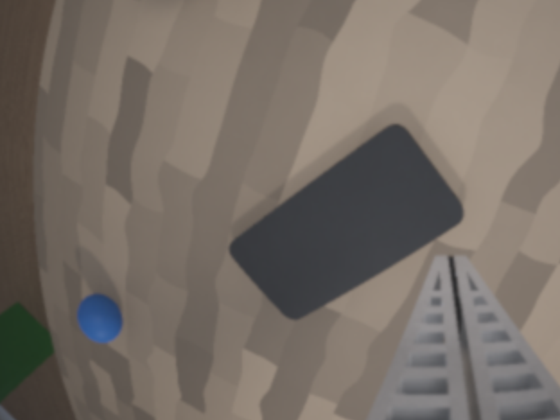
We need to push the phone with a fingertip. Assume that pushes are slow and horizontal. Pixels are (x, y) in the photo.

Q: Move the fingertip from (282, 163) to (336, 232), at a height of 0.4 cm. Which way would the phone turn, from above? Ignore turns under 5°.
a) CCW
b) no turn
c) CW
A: b
